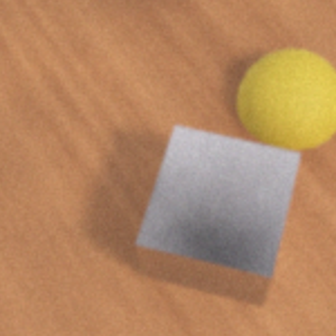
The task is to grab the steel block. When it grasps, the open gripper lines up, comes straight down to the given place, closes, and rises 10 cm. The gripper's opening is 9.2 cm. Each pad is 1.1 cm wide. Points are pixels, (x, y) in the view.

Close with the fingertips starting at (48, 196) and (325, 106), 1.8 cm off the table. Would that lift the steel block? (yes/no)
no
